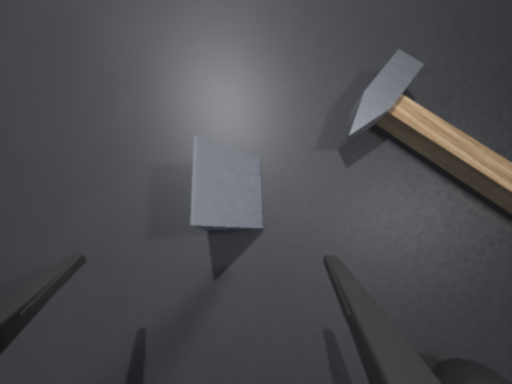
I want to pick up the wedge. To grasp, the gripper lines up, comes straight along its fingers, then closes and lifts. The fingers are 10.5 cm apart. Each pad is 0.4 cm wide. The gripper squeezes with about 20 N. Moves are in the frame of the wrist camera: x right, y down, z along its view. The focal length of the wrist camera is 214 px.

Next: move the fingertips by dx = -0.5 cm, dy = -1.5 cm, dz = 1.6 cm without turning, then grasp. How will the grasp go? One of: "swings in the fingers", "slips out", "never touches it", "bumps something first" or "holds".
never touches it
